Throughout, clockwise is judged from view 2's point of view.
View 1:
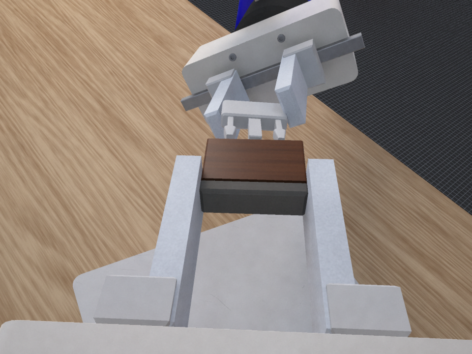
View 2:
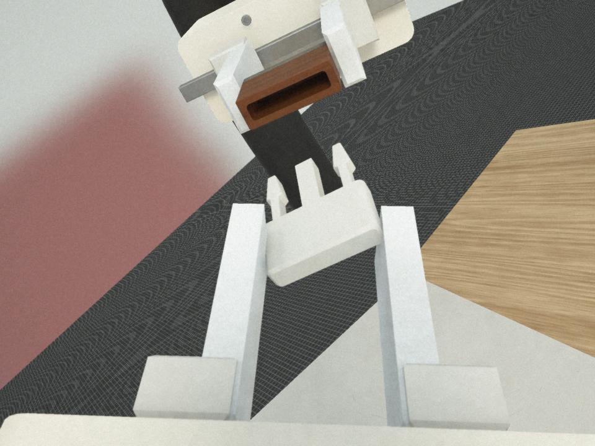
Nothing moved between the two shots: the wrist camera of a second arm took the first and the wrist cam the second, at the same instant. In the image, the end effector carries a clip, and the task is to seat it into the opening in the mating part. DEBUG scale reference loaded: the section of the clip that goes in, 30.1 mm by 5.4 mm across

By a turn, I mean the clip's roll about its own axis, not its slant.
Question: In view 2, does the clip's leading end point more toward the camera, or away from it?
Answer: Away

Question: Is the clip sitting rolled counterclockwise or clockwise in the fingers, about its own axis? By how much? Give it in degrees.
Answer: 27 degrees counterclockwise
